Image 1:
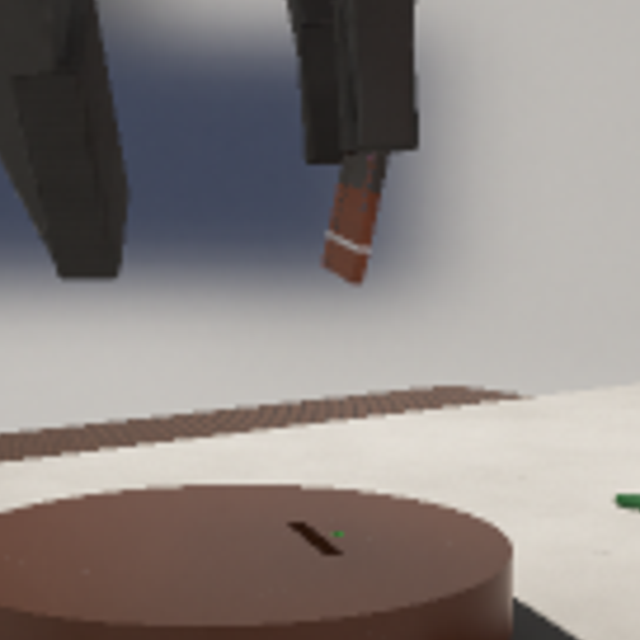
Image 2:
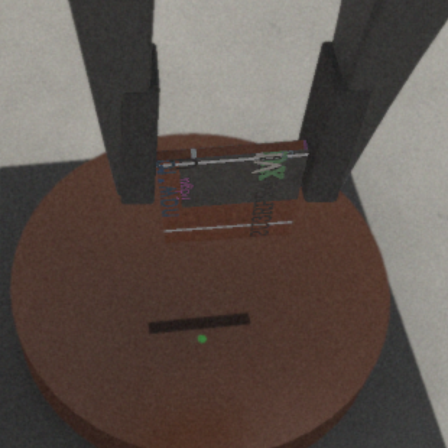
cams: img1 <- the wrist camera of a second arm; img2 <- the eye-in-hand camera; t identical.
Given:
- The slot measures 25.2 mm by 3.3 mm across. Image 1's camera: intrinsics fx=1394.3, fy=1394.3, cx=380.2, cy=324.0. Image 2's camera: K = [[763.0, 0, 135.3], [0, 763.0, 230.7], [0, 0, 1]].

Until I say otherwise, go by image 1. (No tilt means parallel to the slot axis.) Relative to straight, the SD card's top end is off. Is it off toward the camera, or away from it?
toward
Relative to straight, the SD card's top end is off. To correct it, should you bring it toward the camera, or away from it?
away
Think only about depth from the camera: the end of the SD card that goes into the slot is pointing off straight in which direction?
Away from the camera
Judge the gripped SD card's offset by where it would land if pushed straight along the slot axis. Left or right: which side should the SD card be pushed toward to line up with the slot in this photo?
left
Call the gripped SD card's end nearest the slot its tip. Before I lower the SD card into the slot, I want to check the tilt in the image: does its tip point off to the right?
No
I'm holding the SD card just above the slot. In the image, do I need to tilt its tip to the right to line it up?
Yes
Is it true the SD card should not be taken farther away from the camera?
Yes
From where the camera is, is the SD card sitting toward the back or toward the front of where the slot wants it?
back
